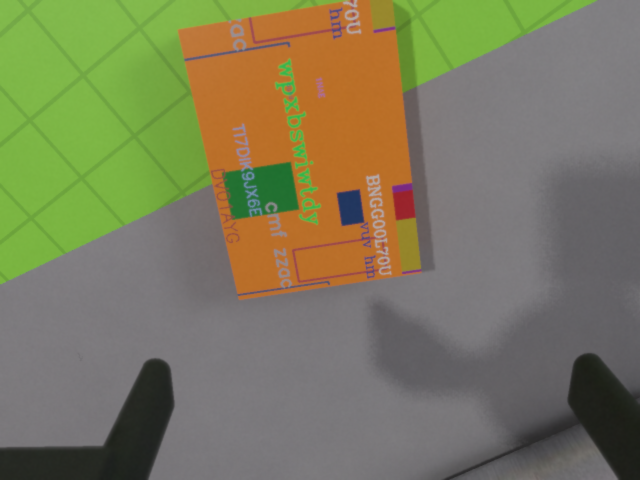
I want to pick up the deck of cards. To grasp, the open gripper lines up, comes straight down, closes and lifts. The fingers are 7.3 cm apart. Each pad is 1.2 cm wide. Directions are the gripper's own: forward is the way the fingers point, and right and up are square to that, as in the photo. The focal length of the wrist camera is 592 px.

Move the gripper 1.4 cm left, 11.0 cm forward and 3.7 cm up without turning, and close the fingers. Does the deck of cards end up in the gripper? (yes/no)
yes
